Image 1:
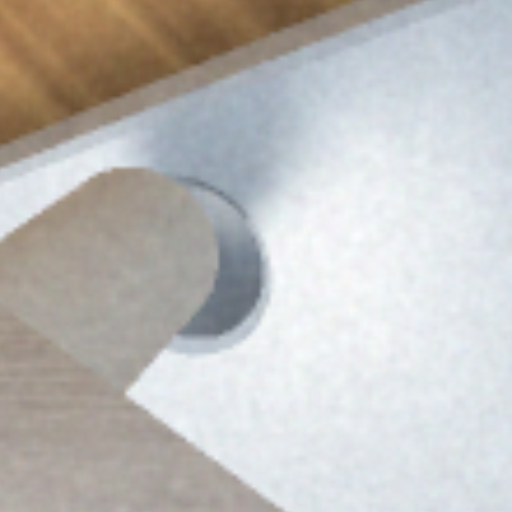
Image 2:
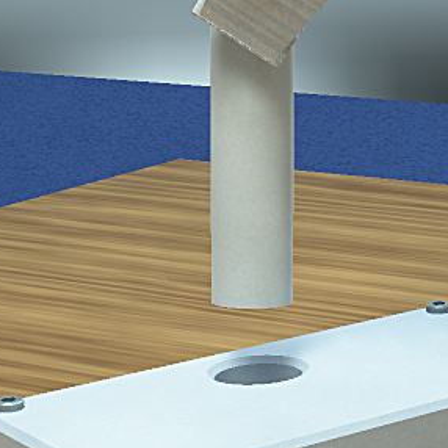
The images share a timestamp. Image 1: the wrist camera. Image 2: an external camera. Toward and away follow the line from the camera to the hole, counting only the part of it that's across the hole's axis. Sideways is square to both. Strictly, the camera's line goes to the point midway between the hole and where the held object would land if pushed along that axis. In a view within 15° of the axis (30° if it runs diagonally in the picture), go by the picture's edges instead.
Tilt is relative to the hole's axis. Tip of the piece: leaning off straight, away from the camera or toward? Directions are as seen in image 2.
Toward
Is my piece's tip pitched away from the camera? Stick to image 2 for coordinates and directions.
No.
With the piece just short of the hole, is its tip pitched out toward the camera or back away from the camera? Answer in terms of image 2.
Out toward the camera
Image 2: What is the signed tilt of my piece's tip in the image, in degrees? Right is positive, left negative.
-3.1°
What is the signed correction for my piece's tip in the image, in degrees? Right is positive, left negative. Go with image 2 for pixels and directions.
3.1°
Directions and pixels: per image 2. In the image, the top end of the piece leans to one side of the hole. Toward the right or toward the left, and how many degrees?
Toward the right, 3.1°
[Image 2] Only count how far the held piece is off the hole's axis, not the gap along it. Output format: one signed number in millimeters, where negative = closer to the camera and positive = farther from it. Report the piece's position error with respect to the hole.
7
